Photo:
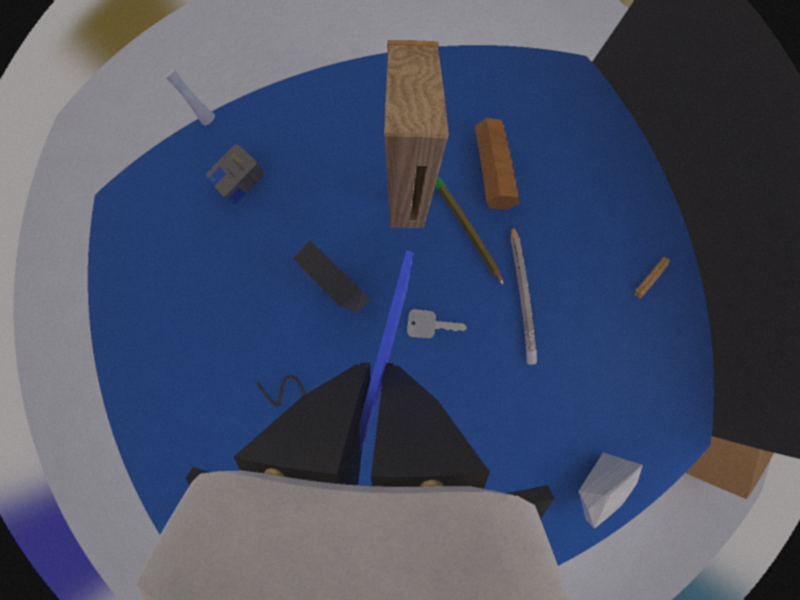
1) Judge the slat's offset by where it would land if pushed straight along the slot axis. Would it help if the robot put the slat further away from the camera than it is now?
No
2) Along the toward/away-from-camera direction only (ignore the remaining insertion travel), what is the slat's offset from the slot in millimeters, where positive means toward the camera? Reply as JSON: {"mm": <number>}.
{"mm": -6}
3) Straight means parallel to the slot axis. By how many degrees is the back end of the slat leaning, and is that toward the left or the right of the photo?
14°, toward the left.
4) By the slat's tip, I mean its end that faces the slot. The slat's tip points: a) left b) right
b
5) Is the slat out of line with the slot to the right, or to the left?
left
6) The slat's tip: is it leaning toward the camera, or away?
away
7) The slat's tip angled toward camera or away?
away
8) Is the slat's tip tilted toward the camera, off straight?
No.
